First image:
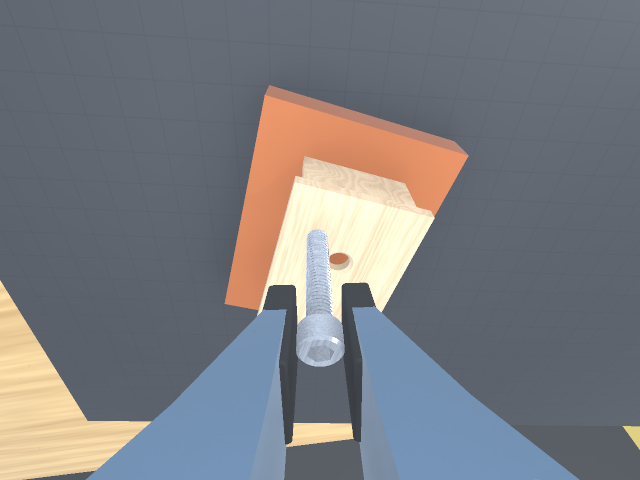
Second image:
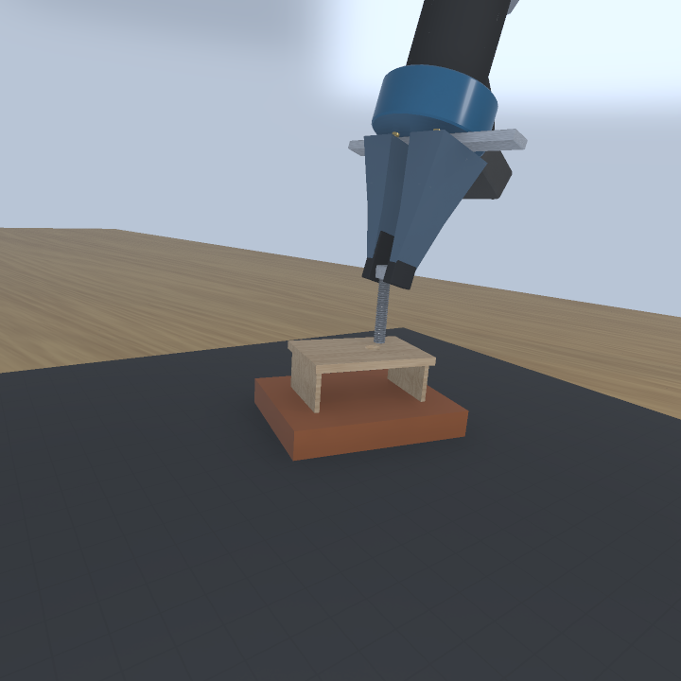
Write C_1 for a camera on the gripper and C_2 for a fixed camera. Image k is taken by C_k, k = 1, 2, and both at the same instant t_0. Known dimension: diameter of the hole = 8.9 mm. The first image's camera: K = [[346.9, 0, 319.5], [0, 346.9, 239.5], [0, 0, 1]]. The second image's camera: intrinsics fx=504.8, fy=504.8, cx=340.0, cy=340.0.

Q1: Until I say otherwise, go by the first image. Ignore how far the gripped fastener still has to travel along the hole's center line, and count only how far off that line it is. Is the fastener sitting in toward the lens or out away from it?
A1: in
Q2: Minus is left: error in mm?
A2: -7 mm
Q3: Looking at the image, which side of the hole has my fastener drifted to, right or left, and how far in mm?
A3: Left, 7 mm
